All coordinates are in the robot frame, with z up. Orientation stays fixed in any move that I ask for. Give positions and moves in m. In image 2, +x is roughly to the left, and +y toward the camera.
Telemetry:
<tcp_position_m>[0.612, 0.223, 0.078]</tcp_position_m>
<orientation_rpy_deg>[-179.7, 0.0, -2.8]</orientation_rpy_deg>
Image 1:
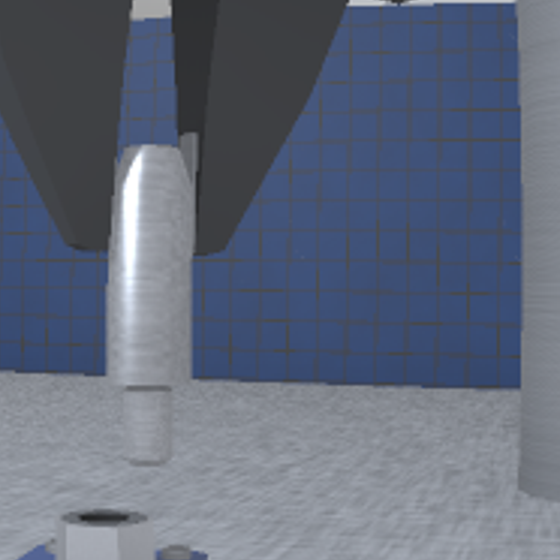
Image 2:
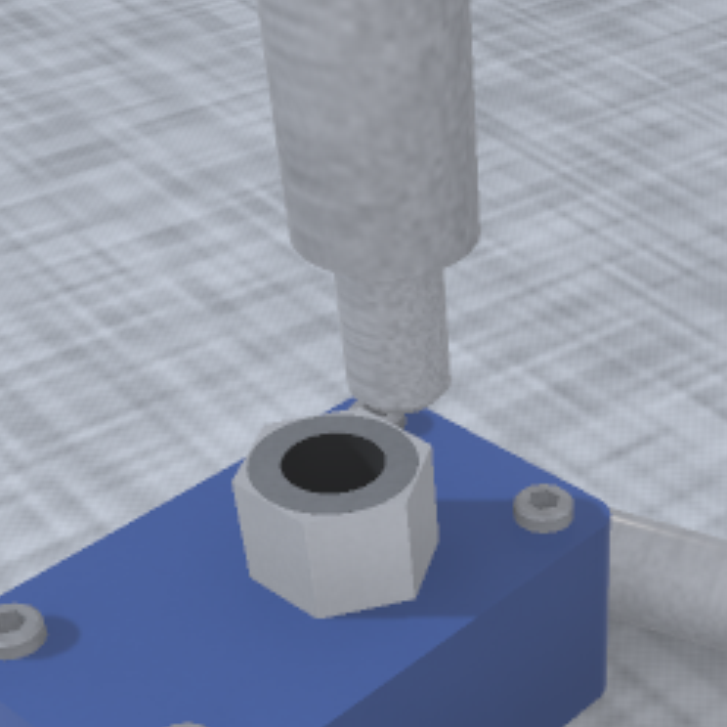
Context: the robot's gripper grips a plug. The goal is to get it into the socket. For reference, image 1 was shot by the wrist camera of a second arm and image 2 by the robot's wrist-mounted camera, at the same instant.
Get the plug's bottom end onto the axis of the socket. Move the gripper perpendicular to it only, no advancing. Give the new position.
[0.619, 0.219, 0.078]
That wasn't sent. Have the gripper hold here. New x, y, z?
[0.612, 0.223, 0.078]
